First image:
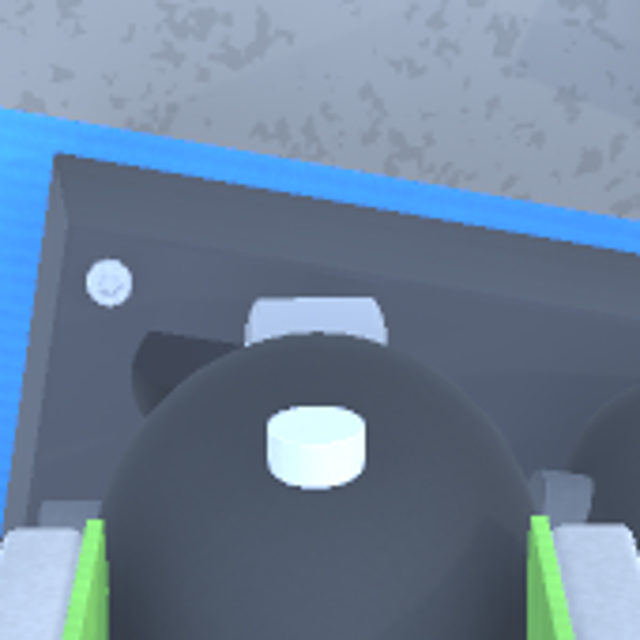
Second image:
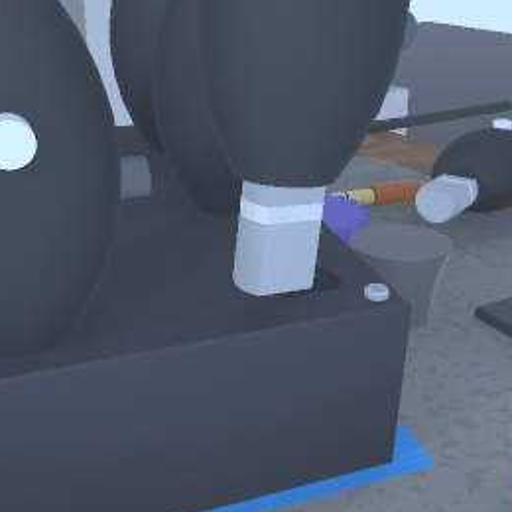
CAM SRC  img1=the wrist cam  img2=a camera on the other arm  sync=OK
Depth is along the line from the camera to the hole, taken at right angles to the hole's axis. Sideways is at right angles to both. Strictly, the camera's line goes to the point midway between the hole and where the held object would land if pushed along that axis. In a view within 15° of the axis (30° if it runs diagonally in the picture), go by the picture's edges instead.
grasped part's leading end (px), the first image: (315, 334)
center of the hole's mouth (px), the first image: (198, 377)
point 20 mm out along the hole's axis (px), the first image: (217, 432)
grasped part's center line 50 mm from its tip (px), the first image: (316, 535)
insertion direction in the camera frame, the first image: [-0.13, -0.48, 0.87]
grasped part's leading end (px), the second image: (272, 284)
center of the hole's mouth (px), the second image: (305, 282)
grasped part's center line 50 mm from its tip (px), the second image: (303, 25)
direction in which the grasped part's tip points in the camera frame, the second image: [-0.11, 0.95, 0.29]
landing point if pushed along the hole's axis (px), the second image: (271, 311)
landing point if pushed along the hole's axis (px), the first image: (307, 319)
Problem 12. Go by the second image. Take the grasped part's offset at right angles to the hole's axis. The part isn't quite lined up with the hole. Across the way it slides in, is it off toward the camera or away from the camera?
toward
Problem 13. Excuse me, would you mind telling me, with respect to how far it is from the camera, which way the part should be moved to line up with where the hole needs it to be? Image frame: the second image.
Farther from the camera
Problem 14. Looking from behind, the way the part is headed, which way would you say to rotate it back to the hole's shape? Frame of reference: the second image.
Clockwise.
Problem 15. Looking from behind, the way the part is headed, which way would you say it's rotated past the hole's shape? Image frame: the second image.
Counterclockwise.
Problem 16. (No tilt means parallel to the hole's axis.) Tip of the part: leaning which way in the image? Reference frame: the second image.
Left
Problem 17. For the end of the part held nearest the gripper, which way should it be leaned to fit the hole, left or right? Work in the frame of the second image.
left
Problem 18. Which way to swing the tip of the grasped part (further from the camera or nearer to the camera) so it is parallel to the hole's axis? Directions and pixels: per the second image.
further
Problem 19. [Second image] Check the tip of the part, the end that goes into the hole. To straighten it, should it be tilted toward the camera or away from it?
Away from it
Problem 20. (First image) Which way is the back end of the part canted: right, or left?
It's canted left.
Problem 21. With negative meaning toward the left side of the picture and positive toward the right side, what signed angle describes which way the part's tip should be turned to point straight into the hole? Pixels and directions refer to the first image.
-10°
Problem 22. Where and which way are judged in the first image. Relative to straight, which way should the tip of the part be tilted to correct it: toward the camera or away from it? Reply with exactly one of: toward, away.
away
